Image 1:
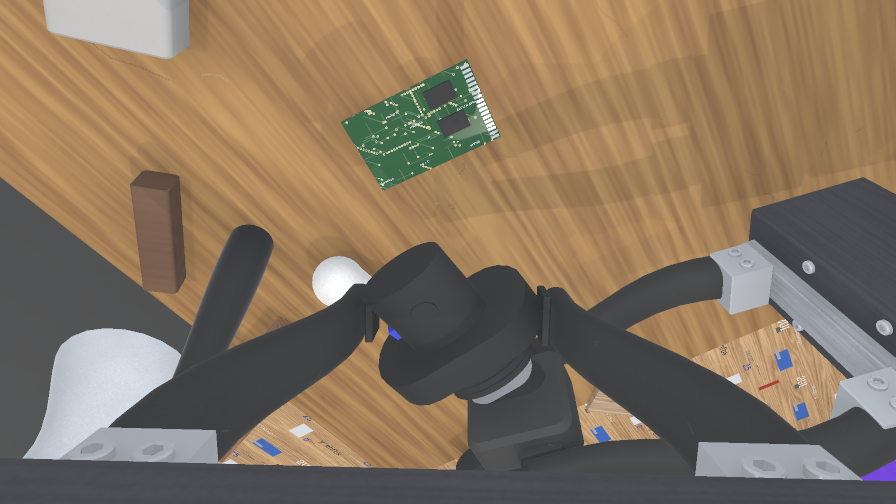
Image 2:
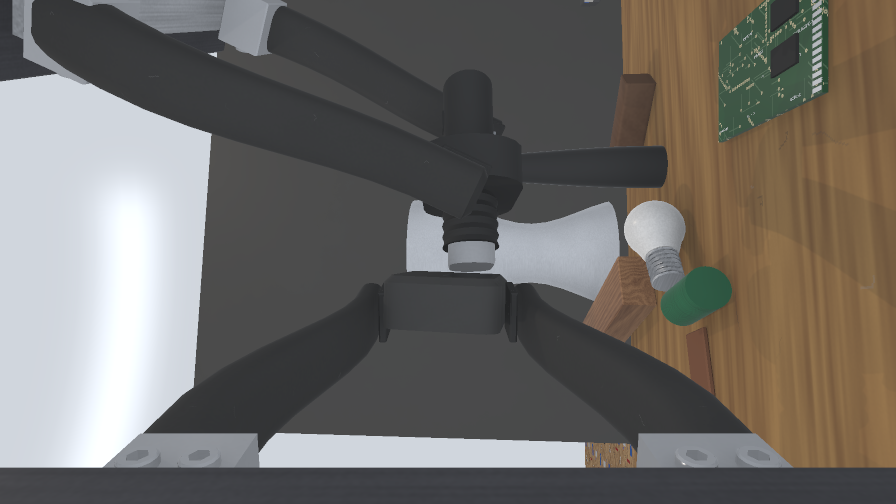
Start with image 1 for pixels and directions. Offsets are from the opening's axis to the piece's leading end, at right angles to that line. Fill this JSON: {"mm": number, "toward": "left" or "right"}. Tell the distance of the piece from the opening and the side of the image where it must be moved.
{"mm": 2.4, "toward": "right"}
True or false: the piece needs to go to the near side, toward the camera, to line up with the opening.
True
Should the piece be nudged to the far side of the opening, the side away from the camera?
No
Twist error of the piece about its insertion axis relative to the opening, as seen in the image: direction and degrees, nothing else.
counterclockwise 10°
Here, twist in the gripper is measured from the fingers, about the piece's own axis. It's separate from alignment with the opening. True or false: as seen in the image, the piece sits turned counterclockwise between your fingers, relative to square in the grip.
True
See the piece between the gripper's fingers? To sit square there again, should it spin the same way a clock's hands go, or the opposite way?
It should spin the same way as a clock's hands, by 12°.
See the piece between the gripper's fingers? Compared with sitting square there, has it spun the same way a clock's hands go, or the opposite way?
It has spun the opposite way to a clock's hands, by 12°.
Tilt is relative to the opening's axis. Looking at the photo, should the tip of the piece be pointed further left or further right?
It should be pointed further left.
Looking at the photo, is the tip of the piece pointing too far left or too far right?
It's pointing too far right.
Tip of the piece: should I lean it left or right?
Left.
